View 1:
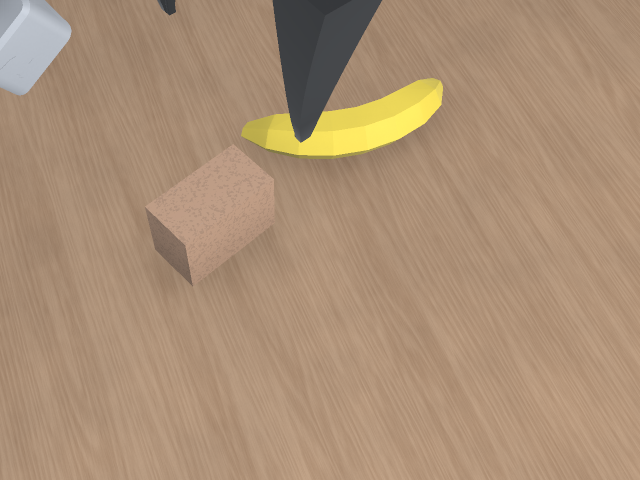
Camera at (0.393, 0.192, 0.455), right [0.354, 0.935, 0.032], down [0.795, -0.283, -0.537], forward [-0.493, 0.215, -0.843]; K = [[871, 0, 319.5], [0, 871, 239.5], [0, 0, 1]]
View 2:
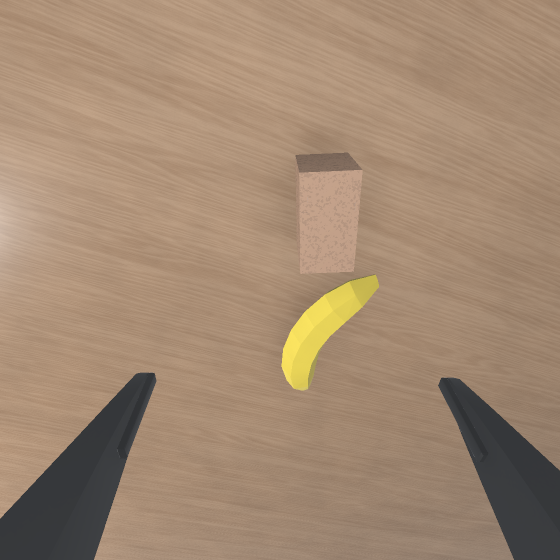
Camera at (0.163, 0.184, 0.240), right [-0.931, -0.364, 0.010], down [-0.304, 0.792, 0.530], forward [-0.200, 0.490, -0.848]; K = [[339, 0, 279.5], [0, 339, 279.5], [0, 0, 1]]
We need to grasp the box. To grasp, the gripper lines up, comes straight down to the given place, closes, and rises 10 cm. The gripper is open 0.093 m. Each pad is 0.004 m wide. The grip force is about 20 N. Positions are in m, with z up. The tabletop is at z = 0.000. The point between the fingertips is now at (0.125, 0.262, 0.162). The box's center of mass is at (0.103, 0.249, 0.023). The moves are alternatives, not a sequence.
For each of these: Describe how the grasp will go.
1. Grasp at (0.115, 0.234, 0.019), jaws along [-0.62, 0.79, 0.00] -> A finger hits the box on the way in.
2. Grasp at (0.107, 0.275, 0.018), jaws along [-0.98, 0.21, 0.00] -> It slips out as the fingers close.
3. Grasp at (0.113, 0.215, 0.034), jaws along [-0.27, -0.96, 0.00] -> It slips out as the fingers close.
